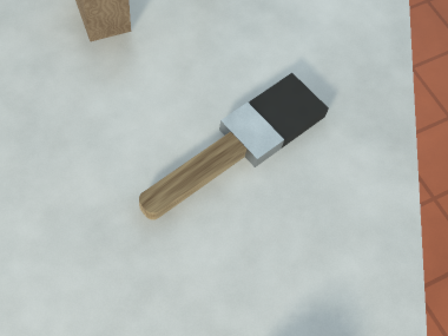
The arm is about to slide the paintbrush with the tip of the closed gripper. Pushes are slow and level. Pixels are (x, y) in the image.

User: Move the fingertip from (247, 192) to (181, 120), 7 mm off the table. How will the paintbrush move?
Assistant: It slides, and turns clockwise by about 45° (seen from above).
